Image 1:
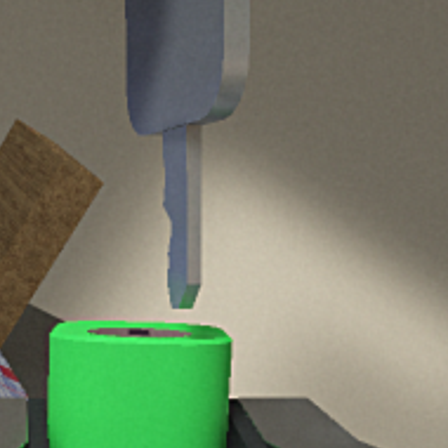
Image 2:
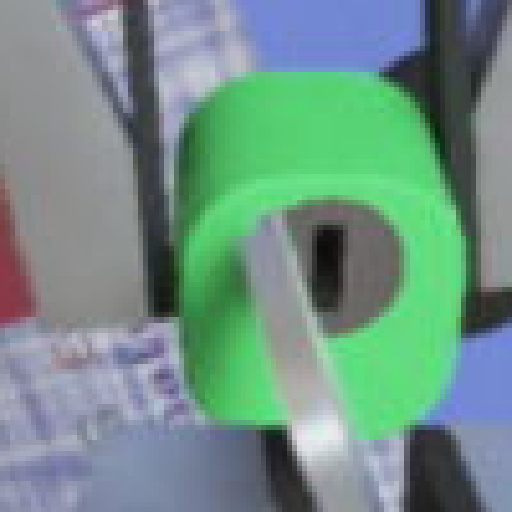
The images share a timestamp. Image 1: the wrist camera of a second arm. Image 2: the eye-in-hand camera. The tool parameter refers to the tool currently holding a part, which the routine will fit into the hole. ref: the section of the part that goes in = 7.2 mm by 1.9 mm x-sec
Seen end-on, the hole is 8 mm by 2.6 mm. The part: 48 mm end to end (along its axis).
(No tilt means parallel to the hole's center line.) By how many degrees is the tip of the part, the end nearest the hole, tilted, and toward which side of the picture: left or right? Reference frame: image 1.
3° to the right
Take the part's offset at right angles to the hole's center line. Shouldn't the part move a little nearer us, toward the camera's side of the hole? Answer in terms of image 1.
No
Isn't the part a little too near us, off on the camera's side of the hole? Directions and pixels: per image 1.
Yes
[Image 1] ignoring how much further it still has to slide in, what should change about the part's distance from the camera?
make it farther
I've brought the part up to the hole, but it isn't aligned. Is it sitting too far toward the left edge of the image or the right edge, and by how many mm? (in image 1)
The right edge, 5.1 mm
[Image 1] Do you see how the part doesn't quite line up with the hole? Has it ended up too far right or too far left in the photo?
It's ended up too far right.
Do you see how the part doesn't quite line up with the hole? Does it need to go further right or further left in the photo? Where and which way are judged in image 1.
It needs to go further left.
